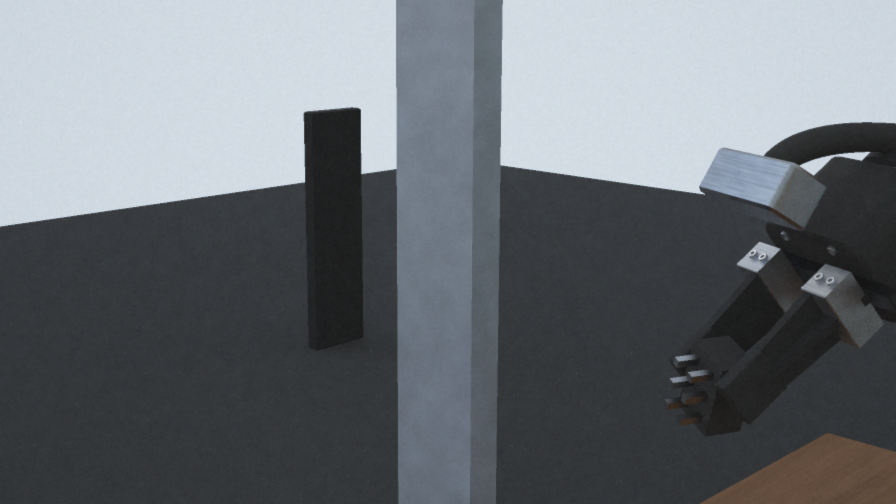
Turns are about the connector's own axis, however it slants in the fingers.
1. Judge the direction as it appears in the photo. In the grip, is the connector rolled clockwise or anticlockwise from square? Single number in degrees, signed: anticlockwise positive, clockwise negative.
-18
